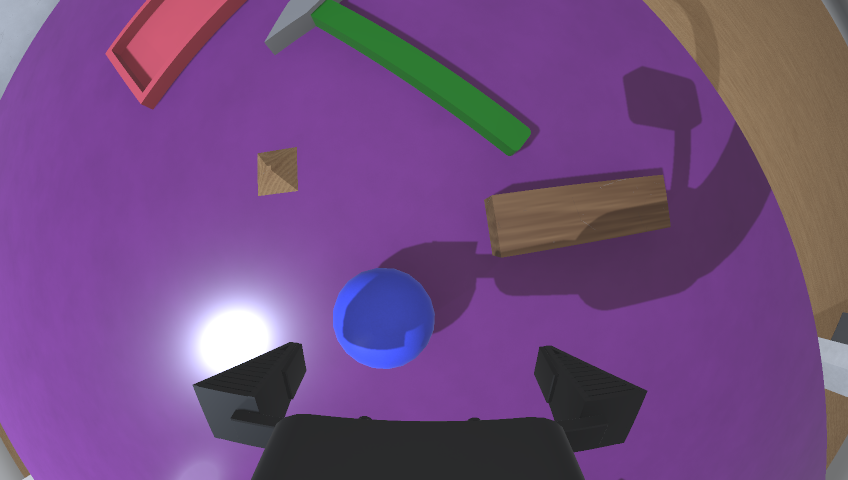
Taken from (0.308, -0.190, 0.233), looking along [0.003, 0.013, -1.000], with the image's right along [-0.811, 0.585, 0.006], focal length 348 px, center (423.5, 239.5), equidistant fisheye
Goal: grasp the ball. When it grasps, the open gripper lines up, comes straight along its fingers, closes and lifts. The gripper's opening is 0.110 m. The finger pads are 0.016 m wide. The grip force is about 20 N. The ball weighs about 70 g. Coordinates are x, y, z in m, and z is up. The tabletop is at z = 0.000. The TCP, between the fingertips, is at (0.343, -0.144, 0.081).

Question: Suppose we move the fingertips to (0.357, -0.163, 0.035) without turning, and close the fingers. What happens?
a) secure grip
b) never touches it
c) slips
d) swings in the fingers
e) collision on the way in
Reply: a

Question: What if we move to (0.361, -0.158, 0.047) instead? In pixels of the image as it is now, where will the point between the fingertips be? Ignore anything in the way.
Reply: (378, 338)

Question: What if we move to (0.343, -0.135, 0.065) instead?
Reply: (430, 364)
